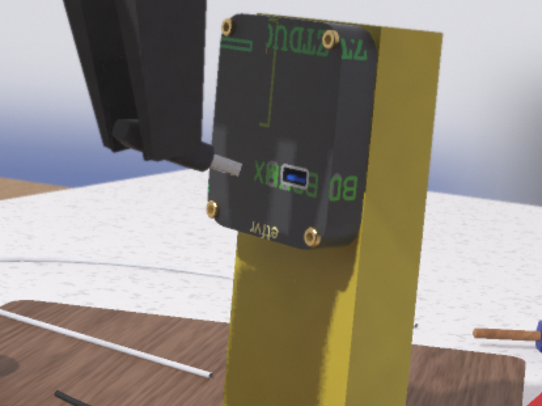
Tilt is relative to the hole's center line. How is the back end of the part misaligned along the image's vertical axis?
Tilted up
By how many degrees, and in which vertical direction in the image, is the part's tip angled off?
17° down
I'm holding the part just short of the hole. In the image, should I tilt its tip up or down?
Up
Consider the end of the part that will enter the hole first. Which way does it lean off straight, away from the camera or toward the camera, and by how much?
Toward the camera, 2°
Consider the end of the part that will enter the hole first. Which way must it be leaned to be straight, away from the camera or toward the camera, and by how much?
Away from the camera, 2°
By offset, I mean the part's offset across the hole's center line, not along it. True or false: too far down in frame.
False
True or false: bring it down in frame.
True
